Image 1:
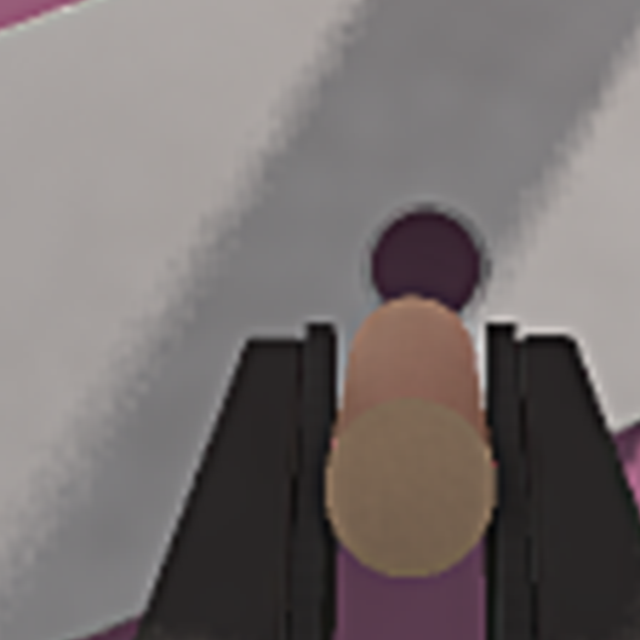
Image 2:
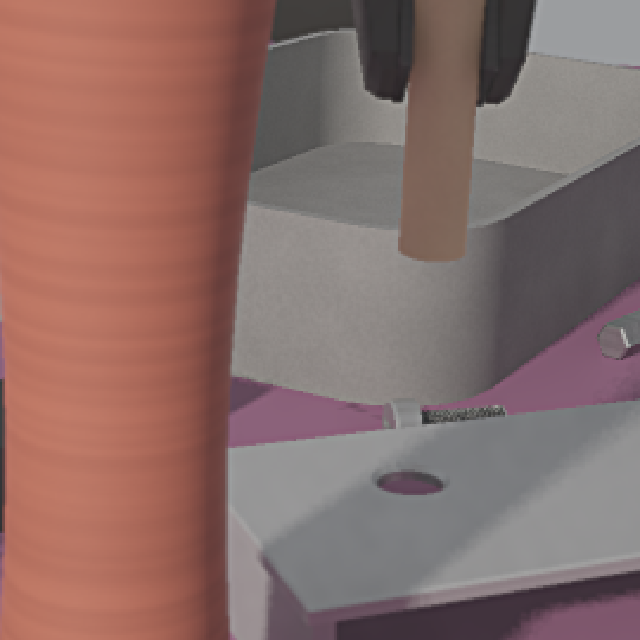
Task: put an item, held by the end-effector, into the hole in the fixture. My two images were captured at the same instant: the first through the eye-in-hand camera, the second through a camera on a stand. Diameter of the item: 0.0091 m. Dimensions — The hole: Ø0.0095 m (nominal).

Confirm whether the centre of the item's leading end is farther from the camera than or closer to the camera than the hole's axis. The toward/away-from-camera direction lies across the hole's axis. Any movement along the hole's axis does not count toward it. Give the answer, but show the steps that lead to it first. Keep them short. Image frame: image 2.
Tip at [431, 251], hole at [410, 479]
Gap along the axis ≈ 32.9 mm
Pushed straight in, it lands at [417, 474]
Its miss has a component of 5.3 px farther from the camera
Scale that way ≈ 2.89 px/mm
Offset = 5.3 / 2.89 = 1.8 mm
Final answer: Farther

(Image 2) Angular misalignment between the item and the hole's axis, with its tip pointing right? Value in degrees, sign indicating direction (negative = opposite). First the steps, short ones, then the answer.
Tip at [431, 251]
30 mm back along its center line: [446, 33]
If it were straight, that would be at [445, 32]
The difference has a component of 1.2 px right
At about 7.68 px/mm, that's 1.2 / 7.68 = 0.2 mm
Its back end leans asin(0.2 / 30) = 0° that way
Final answer: 0

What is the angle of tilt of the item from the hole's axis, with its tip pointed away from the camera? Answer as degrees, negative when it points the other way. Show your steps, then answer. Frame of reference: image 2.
Tip at [431, 251]
30 mm back along its center line: [446, 33]
If it were straight, that would be at [445, 32]
The difference has a component of 1.4 px closer to the camera
At about 1.36 px/mm, that's 1.4 / 1.36 = 1.0 mm
Its back end leans asin(1.0 / 30) = 2° that way, so its tip points farther from the camera
Final answer: +2
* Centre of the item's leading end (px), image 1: [412, 364]
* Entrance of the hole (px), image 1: [425, 269]
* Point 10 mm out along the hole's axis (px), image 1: [426, 288]
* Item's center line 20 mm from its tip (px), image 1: [411, 413]
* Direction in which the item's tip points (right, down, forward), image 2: [-0.09, 0.94, 0.32]
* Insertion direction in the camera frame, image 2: [-0.09, 0.95, 0.29]
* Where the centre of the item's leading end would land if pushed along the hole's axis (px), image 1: [412, 291]

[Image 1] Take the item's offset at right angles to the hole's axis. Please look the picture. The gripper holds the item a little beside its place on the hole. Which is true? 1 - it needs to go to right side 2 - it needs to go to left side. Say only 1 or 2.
1
